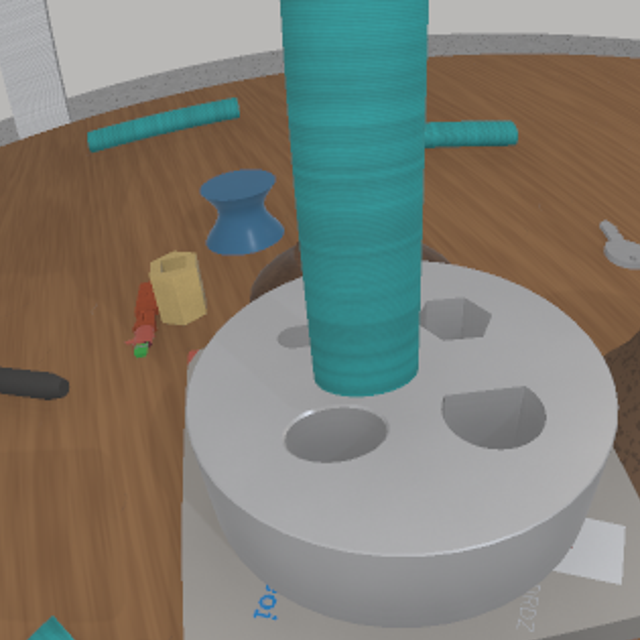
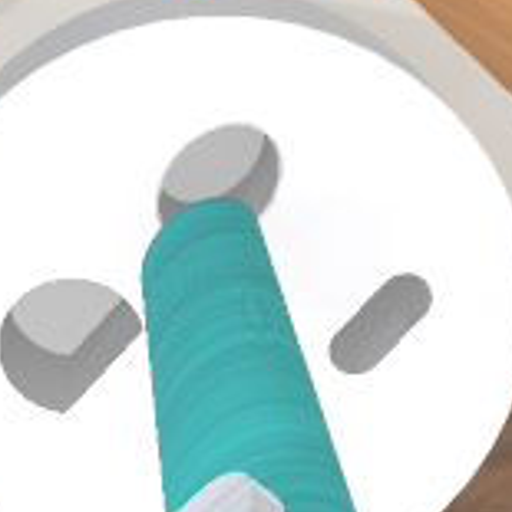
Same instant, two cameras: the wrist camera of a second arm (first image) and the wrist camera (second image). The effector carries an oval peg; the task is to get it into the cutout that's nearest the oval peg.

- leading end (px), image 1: [366, 371]
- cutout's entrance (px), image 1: [335, 432]
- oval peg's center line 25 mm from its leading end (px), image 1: [362, 265]
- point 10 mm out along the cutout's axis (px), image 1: [332, 398]
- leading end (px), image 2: [200, 257]
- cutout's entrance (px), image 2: [219, 187]
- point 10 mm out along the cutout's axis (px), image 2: [223, 205]
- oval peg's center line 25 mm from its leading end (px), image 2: [213, 317]
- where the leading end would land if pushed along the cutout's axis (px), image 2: [195, 228]
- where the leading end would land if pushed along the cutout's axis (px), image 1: [368, 421]
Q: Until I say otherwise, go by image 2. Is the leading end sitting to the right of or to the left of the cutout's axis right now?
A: left
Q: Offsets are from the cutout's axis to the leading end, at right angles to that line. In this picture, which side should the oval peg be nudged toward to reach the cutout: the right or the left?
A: It should be nudged toward the right.
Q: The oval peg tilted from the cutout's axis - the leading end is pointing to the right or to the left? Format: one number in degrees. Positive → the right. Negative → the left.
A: -1
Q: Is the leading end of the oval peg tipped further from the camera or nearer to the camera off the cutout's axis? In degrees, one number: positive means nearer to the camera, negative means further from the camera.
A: 1
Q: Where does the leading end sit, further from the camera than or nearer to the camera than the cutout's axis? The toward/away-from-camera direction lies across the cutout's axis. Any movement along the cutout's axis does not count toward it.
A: further
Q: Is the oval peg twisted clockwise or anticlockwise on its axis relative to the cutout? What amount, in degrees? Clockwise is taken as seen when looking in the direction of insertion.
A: 1 deg anticlockwise
